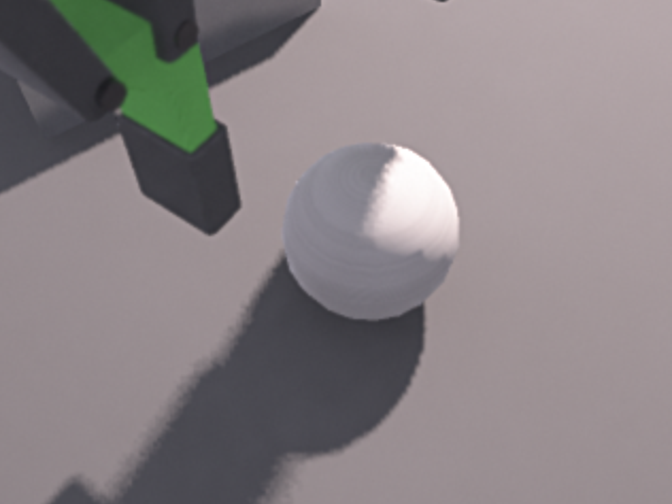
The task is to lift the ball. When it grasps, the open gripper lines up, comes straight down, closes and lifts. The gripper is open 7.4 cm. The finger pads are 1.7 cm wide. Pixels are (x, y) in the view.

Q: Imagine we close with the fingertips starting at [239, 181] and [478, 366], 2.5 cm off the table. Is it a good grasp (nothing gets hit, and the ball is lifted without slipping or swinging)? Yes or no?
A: Yes
